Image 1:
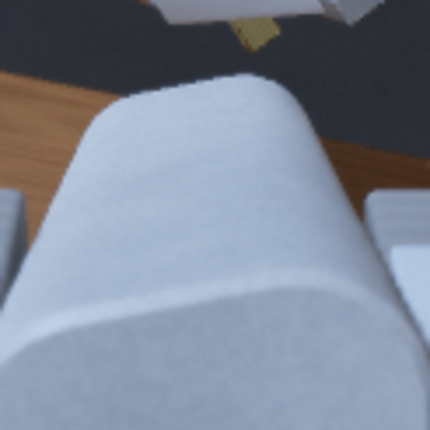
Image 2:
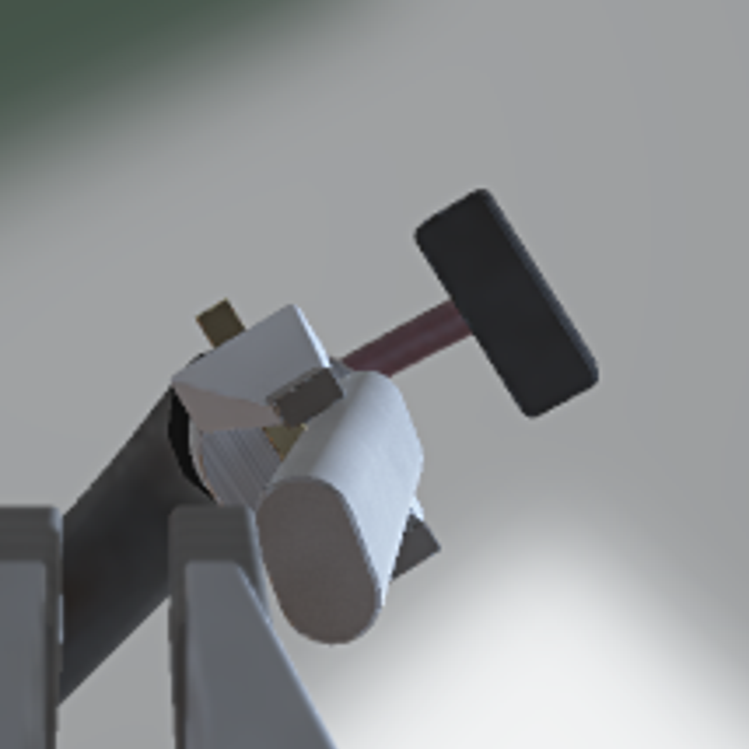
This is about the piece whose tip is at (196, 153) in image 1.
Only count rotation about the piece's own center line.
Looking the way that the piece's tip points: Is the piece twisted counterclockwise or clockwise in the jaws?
counterclockwise
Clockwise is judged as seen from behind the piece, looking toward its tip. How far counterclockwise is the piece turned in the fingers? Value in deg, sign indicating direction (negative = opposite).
+11
